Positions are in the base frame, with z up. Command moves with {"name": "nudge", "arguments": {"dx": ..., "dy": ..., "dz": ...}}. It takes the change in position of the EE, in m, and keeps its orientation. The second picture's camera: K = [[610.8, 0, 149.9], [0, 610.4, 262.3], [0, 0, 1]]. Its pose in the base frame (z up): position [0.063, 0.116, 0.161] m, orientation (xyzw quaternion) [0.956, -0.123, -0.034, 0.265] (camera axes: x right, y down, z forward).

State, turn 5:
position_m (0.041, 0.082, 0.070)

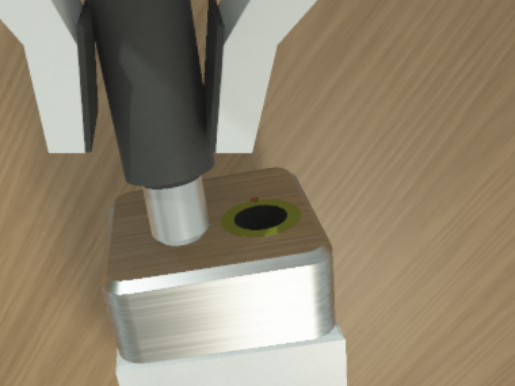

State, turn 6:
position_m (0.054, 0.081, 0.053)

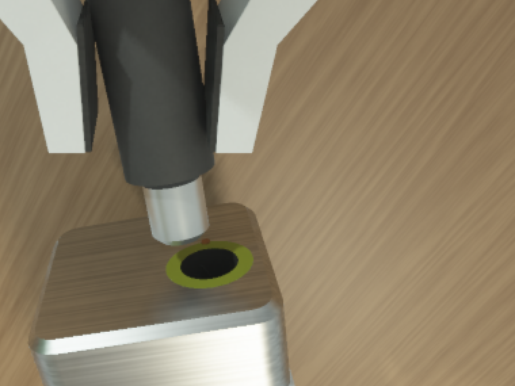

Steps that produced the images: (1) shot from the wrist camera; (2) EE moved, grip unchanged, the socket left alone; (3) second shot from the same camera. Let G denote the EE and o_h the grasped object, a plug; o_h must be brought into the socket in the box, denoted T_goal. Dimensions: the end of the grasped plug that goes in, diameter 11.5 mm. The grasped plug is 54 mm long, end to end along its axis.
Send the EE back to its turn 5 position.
{"name": "nudge", "arguments": {"dx": -0.013, "dy": 0.001, "dz": 0.017}}
